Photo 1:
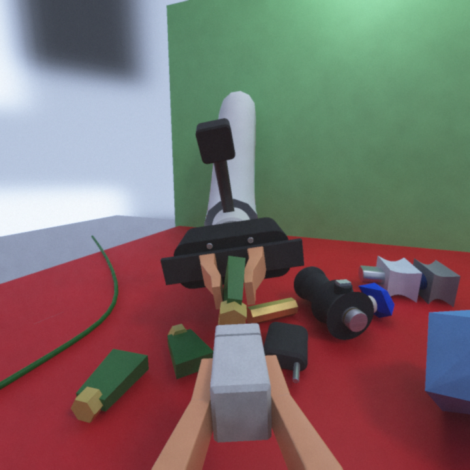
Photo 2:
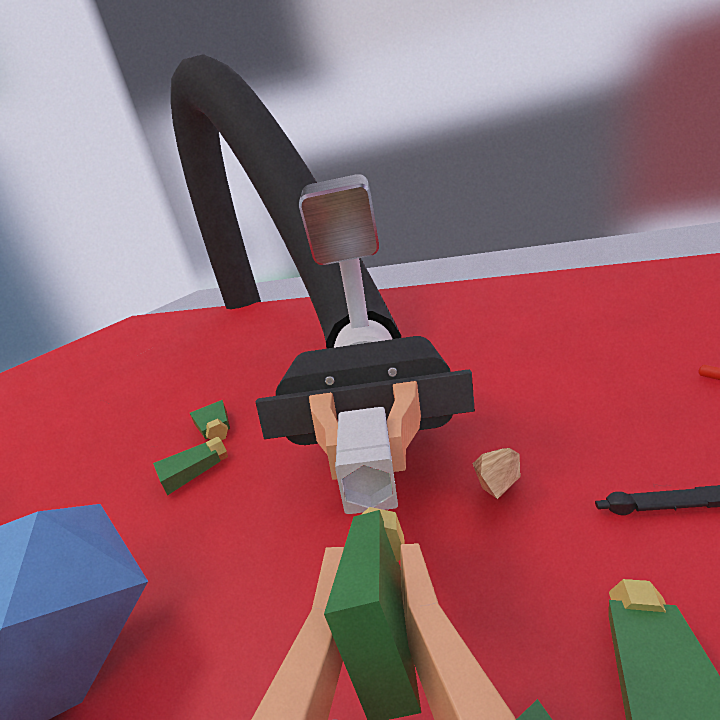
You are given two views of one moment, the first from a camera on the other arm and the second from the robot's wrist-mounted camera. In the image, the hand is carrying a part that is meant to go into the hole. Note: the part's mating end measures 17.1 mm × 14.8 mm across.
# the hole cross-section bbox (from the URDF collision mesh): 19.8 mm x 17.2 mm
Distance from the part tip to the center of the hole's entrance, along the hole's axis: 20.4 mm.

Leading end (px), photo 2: (377, 528)
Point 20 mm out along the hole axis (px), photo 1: (237, 322)
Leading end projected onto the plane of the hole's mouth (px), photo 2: (374, 484)
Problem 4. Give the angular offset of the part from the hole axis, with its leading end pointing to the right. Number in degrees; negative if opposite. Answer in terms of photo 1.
-2
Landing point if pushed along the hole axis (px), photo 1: (232, 344)
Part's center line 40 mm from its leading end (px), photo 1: (233, 279)
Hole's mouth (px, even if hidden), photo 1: (238, 346)
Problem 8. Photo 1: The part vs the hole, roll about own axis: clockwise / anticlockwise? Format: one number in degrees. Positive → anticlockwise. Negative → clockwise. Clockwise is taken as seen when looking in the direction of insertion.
11
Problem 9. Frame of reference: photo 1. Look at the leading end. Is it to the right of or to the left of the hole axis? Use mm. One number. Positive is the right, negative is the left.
-2.7
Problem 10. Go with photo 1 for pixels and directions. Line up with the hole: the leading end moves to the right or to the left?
Right
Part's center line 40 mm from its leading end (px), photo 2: (374, 640)
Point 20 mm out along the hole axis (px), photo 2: (369, 530)
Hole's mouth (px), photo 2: (367, 487)
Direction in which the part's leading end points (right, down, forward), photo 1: [-0.02, 0.43, -0.90]
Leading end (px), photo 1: (232, 321)
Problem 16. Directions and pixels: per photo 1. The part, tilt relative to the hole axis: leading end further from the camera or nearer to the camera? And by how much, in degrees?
Further, 12°
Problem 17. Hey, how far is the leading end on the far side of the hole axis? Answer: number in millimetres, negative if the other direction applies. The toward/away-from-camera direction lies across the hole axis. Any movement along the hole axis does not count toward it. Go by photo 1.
-0.9
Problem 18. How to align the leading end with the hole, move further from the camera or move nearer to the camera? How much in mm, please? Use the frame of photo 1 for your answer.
Further, 0.9 mm
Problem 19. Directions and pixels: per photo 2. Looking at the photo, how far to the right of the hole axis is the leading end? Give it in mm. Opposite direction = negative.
2.6
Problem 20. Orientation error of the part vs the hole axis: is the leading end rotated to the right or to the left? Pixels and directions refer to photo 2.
Right
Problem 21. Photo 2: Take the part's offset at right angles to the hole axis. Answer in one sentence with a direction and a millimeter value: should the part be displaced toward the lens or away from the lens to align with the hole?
It should be displaced 1.1 mm away from the lens.
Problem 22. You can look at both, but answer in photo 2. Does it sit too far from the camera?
No.
